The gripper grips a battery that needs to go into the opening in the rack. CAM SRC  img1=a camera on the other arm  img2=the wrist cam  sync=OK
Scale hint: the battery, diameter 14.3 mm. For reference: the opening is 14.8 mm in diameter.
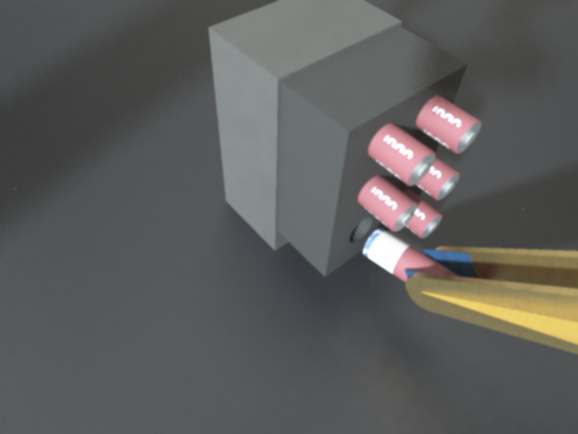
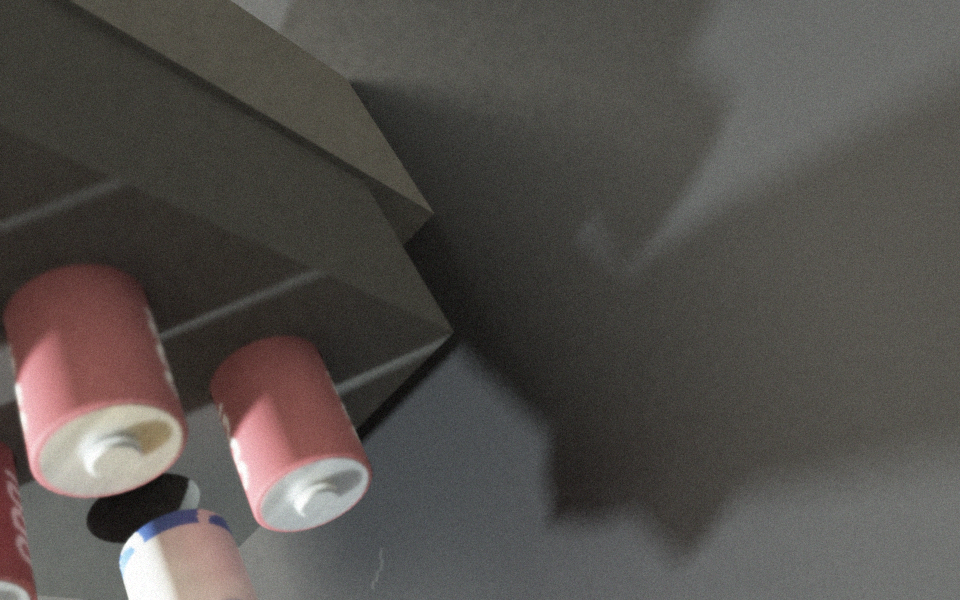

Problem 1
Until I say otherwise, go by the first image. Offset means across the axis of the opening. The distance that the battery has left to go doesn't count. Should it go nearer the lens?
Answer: Yes
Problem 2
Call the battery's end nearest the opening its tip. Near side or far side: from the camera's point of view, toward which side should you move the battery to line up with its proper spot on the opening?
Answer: Near side
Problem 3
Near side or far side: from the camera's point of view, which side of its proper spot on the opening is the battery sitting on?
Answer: Far side
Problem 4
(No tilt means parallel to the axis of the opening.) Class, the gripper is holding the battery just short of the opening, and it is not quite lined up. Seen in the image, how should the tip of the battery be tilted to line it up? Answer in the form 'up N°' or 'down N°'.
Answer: up 8°
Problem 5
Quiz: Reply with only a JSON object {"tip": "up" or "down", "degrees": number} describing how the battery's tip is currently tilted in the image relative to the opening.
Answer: {"tip": "down", "degrees": 8}
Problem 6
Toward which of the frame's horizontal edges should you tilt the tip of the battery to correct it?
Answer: Toward the top edge
